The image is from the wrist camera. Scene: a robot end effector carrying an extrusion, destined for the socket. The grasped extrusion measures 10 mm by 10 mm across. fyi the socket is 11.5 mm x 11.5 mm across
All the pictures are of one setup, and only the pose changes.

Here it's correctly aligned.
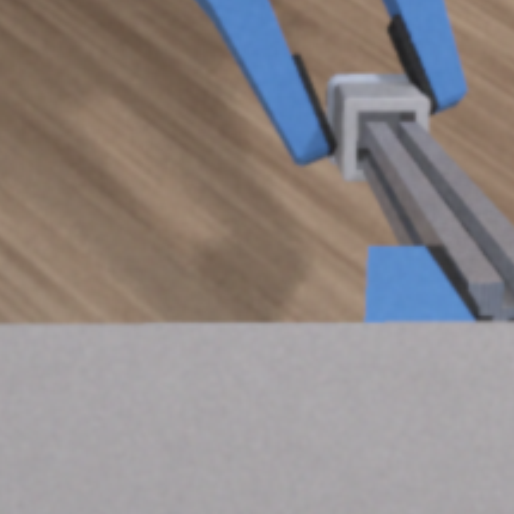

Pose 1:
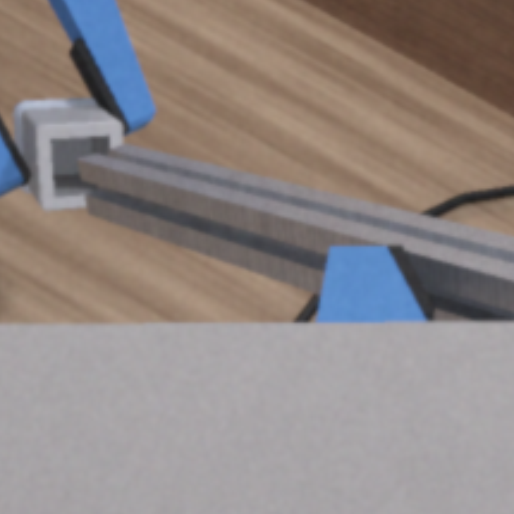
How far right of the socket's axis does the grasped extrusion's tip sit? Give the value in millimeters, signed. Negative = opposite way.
0.5
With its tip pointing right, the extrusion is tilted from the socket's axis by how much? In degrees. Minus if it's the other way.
-20
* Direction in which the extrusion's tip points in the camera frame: [-0.64, -0.22, 0.74]
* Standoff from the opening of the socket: 22.1 mm

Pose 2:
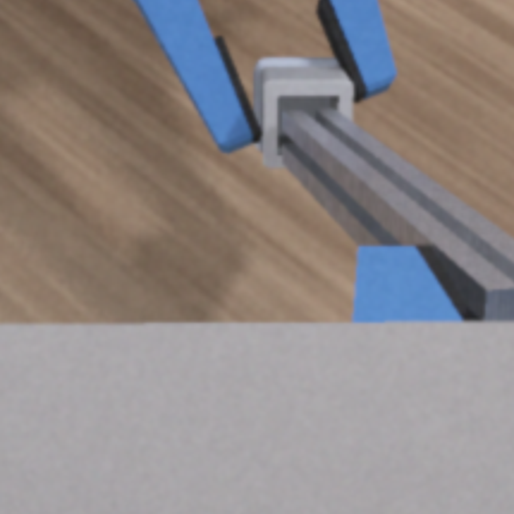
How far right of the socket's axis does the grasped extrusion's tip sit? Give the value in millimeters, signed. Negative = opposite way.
0.0
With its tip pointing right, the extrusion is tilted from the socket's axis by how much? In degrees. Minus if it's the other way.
-11
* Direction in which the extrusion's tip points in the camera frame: [-0.20, -0.34, 0.92]
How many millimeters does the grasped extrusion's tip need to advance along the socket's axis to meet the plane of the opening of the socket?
Unclear when looking along the axis: about 0 to 13 mm. A side view would help.

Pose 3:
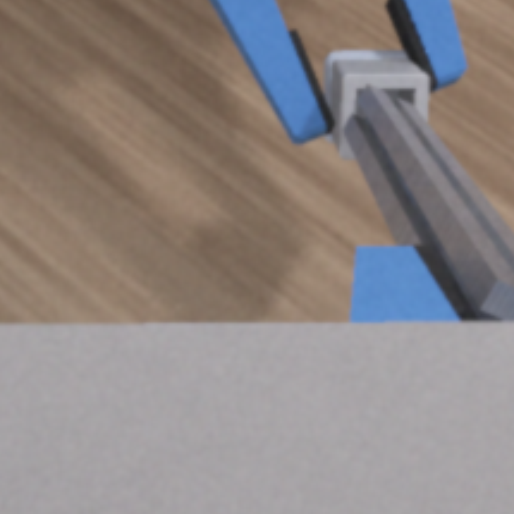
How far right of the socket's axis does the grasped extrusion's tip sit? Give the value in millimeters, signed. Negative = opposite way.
-2.0
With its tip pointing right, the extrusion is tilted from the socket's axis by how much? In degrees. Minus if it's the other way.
-1
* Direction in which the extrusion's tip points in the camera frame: [-0.05, -0.38, 0.92]
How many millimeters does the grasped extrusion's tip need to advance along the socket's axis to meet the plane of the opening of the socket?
Unclear when looking along the axis: about 0 to 17 mm. A side view would help.

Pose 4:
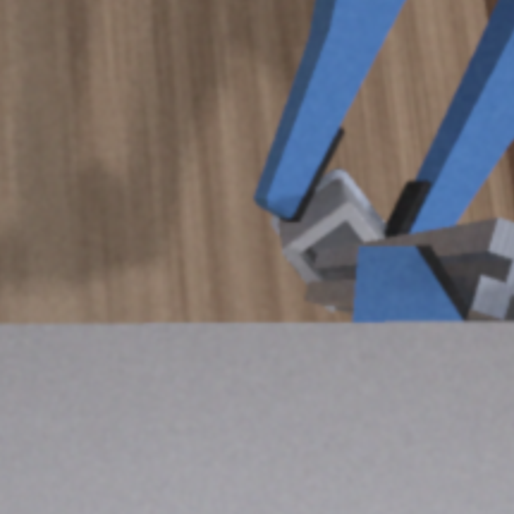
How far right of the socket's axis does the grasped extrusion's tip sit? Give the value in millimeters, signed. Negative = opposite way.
-2.1
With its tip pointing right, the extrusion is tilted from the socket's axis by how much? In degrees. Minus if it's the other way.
-12
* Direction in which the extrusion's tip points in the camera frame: [-0.14, 0.02, 0.99]
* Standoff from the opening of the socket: 3.9 mm

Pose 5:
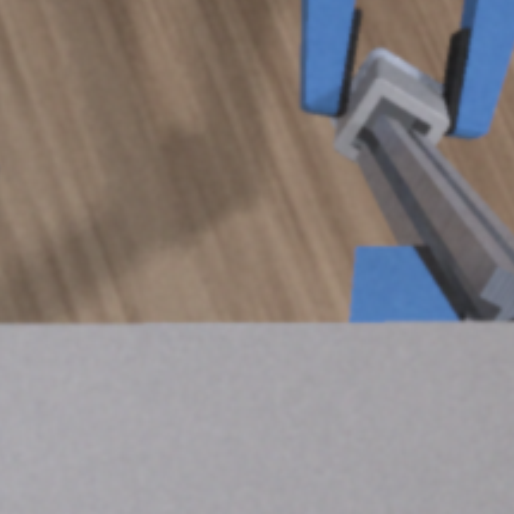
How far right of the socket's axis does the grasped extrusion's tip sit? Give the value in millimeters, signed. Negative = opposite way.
-0.1
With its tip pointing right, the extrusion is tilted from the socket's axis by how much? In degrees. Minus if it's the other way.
-7
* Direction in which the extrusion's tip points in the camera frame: [-0.01, -0.31, 0.95]
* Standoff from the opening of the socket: 3.5 mm

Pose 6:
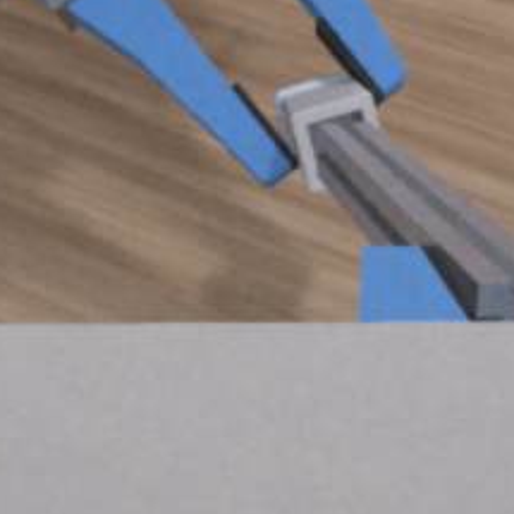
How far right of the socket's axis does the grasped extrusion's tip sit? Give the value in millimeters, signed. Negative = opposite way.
-1.2
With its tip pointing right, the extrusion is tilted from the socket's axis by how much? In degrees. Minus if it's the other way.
-3
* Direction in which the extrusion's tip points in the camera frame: [-0.12, -0.31, 0.94]
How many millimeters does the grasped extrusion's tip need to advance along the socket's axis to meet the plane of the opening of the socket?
Unclear when looking along the axis: about 1 to 23 mm. A side view would help.

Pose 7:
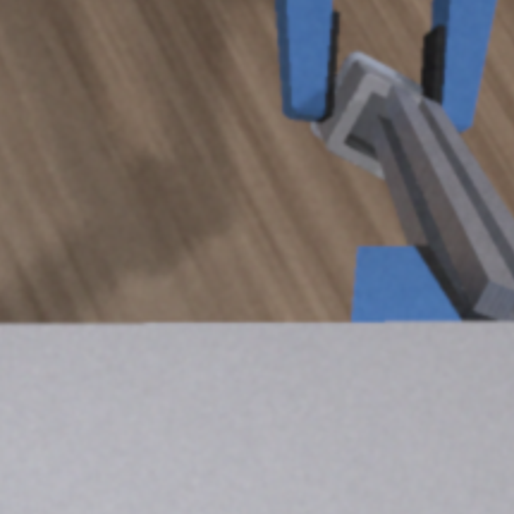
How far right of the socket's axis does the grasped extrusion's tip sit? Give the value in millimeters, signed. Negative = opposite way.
3.5
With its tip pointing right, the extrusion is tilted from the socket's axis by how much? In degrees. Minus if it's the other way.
2
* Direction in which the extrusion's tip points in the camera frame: [0.01, -0.38, 0.92]
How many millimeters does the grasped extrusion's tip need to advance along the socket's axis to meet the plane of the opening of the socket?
Unclear when looking along the axis: about 0 to 15 mm. A side view would help.
